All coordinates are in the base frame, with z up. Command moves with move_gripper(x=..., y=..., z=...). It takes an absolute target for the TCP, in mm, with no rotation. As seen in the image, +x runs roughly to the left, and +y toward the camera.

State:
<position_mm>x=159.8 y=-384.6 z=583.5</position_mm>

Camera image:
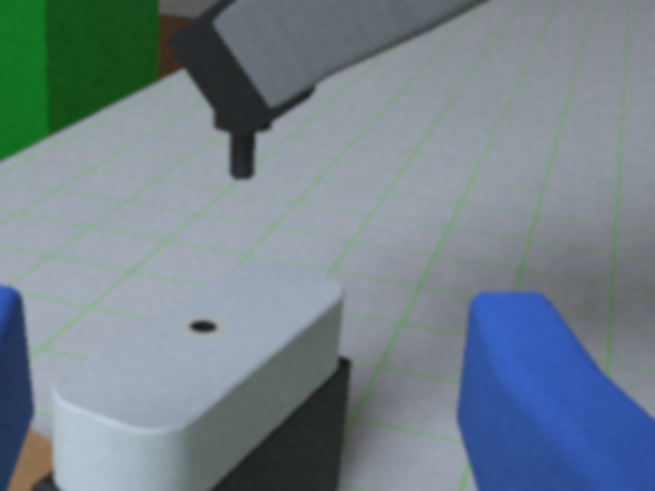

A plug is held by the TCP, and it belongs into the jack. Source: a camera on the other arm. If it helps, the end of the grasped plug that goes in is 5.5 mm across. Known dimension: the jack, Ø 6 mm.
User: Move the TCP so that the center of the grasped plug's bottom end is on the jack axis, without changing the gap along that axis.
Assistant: move_gripper(x=167.5, y=-374.1, z=583.5)
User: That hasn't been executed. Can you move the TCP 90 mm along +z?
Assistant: move_gripper(x=159.8, y=-384.6, z=673.5)
